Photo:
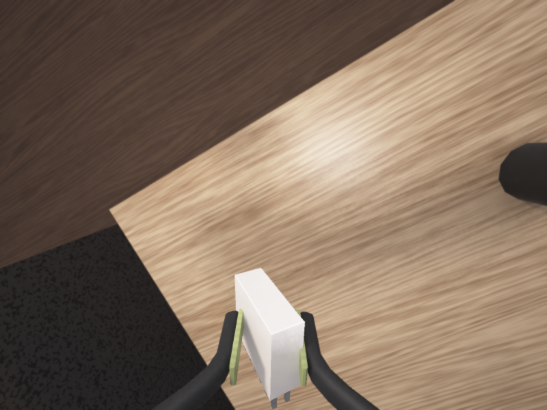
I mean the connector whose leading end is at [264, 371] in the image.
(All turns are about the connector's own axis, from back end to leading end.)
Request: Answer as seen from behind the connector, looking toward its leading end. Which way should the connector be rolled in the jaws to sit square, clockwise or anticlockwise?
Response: Clockwise
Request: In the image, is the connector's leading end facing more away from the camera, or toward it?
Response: Away
